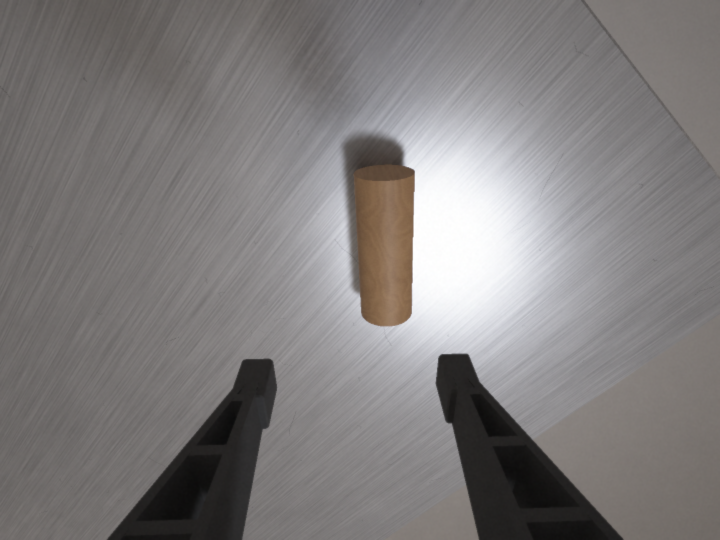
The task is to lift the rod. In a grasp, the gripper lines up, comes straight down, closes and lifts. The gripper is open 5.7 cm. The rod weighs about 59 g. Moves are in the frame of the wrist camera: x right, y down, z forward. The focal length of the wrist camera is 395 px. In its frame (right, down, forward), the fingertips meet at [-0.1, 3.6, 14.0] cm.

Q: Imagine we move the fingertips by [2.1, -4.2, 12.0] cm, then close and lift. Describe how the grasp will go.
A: It's held firmly, and lifts cleanly.

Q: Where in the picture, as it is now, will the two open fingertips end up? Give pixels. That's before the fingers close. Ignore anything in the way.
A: [346, 261] and [432, 259]

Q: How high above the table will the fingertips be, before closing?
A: 1.7 cm

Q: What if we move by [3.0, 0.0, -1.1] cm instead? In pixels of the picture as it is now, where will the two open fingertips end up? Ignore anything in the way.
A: [361, 383] and [536, 378]

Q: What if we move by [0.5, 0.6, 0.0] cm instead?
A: [288, 392] and [449, 388]

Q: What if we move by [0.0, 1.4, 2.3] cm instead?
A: [287, 394] and [425, 390]

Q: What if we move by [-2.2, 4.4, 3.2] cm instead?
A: [239, 456] and [371, 452]
